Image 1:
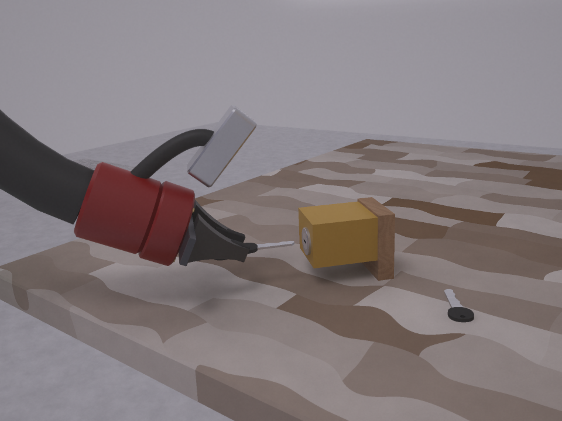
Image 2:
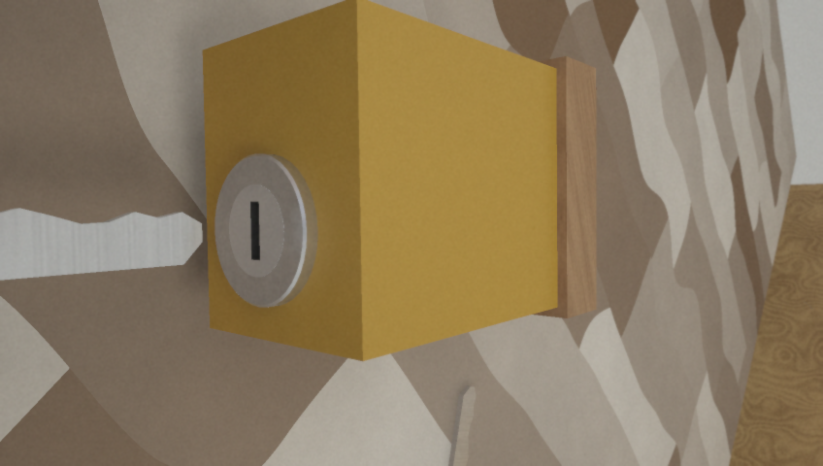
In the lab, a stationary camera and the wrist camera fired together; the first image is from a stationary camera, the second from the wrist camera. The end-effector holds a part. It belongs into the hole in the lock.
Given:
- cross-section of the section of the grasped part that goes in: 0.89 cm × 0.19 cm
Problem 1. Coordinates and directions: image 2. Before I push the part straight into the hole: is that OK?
Yes. It's lined up and straight, so push it straight in.
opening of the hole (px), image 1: (305,241)
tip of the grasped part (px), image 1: (294,242)
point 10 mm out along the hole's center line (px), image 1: (294,242)
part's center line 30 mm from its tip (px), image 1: (260,246)
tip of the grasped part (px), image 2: (198,232)
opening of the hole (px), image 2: (255,230)
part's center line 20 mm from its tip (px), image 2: (47,239)
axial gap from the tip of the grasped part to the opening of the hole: 9.9 mm
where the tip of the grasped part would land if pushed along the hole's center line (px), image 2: (255,230)
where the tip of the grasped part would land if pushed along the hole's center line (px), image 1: (304,241)
